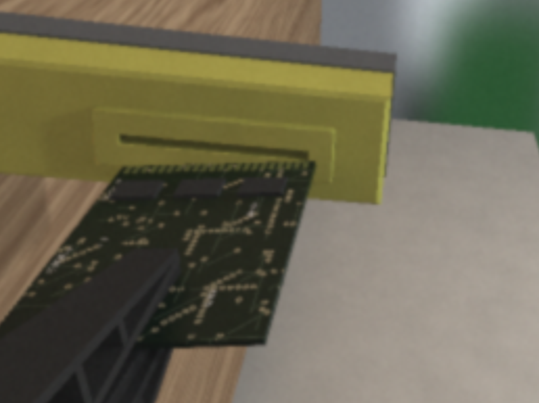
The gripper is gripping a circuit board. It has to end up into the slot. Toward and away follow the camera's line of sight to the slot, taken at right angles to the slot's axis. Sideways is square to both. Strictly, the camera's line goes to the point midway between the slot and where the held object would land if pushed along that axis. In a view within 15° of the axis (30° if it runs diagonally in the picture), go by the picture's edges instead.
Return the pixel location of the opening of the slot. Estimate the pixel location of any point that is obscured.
(215, 147)
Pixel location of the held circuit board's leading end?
(220, 166)
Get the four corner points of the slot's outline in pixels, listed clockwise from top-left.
(118, 134), (308, 151), (308, 160), (119, 143)
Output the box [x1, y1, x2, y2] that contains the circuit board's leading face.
[124, 160, 314, 171]
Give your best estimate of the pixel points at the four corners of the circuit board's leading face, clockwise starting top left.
(124, 165), (314, 160), (314, 166), (126, 171)
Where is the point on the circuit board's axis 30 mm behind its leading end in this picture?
(185, 231)
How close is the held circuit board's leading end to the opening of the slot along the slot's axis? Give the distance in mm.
11.0 mm
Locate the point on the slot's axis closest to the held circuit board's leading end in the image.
(204, 165)
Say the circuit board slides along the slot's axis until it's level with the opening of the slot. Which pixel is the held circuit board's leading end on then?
(230, 148)
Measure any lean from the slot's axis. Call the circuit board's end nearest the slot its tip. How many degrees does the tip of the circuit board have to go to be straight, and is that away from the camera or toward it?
3°, away from the camera
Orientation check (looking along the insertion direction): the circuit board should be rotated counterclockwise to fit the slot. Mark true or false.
False
